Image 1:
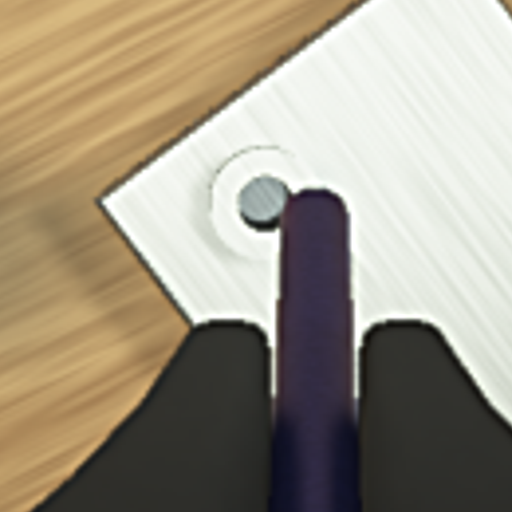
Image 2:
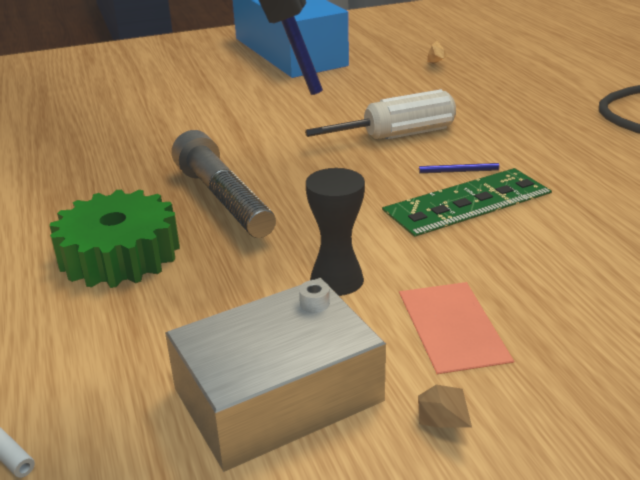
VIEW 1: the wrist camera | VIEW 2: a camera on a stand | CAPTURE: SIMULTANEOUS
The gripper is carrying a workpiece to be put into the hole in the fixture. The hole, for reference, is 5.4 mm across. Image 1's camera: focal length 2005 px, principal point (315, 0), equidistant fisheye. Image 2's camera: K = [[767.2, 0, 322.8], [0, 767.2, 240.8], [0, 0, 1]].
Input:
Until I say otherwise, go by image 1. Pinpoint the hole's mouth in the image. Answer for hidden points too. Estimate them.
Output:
(266, 204)
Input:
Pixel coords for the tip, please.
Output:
(315, 218)
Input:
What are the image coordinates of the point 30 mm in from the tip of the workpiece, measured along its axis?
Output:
(315, 470)
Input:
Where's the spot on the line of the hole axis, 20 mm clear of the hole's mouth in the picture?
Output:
(273, 216)
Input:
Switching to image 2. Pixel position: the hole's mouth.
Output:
(314, 288)
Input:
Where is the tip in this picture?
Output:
(316, 92)
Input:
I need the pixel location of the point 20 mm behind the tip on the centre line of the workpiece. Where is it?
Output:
(293, 32)
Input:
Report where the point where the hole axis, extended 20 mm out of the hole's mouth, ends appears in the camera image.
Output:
(312, 244)
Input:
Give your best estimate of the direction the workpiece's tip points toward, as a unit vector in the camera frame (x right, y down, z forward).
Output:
[0.36, 0.83, 0.42]
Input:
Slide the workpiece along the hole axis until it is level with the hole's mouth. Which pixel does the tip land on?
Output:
(322, 289)
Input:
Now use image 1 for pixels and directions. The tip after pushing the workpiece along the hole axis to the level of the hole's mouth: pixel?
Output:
(269, 171)
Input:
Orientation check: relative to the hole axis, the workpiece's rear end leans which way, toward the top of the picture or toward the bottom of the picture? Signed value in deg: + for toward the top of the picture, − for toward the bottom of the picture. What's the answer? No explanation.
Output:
-20
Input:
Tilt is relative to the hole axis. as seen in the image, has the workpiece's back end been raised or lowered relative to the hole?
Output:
it's been lowered.
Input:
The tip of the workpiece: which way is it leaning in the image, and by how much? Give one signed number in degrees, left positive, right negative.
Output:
-3°
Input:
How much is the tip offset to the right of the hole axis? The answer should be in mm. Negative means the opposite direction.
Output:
0
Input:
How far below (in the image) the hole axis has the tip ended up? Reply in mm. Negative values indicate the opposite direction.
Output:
-3
